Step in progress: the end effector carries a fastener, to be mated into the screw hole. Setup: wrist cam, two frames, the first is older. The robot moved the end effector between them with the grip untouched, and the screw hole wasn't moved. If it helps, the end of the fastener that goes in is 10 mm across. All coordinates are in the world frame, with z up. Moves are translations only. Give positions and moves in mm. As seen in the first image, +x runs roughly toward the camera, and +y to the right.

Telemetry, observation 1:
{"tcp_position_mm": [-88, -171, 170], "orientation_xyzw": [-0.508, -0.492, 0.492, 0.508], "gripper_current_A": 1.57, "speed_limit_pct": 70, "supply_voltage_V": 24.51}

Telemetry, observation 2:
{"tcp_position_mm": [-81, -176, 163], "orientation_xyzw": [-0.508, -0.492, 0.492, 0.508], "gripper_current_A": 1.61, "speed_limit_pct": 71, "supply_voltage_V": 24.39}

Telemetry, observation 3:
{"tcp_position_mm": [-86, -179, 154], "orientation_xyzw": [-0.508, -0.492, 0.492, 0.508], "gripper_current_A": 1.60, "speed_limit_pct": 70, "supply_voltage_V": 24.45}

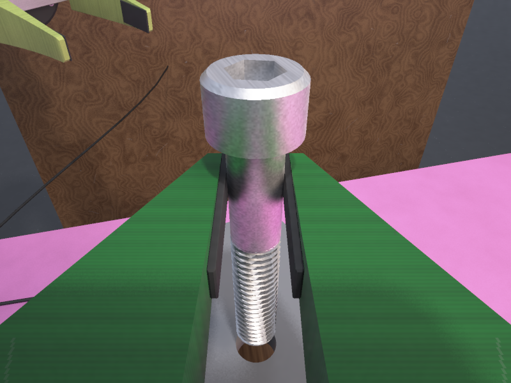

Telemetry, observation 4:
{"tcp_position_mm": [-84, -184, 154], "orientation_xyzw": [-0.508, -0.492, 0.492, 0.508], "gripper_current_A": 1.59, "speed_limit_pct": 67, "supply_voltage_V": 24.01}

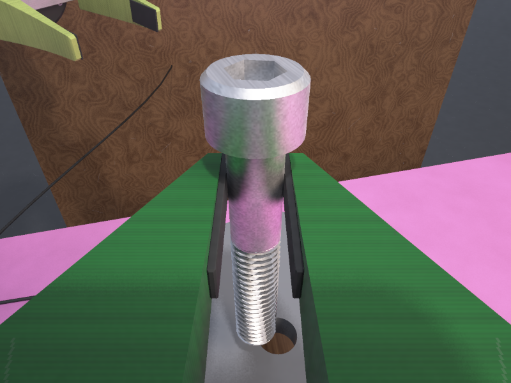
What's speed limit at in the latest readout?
67%
